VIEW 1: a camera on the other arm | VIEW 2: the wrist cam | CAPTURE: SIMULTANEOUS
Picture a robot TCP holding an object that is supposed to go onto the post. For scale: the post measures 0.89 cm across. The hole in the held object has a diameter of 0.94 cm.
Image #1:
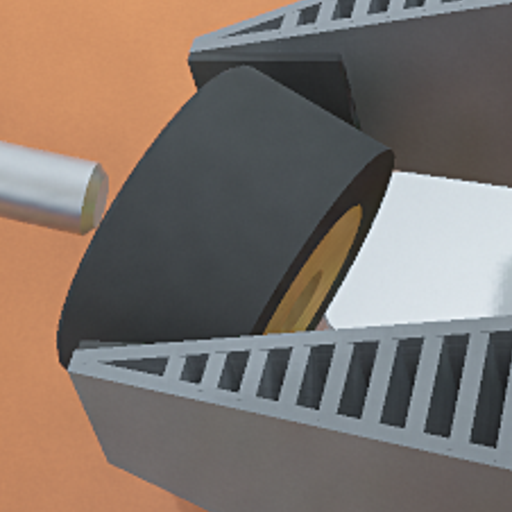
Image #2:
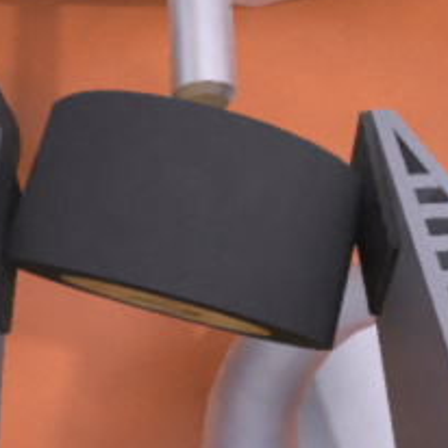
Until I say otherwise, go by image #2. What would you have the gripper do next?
Tilt the object's tail end 18° to the right and 7° nearer to the camera, pivoting on its leading end. Then push it straight on.
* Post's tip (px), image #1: (101, 201)
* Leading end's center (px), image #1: (156, 214)
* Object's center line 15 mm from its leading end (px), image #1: (262, 280)
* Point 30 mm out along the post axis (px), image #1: (348, 256)
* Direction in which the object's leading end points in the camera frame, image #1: [-0.84, -0.49, 0.25]
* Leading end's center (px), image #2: (208, 151)
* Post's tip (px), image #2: (205, 104)
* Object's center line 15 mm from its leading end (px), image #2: (177, 263)
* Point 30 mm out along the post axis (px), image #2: (218, 332)
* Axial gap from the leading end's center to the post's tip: 7 mm
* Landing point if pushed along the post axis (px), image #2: (205, 104)
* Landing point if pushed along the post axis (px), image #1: (101, 202)
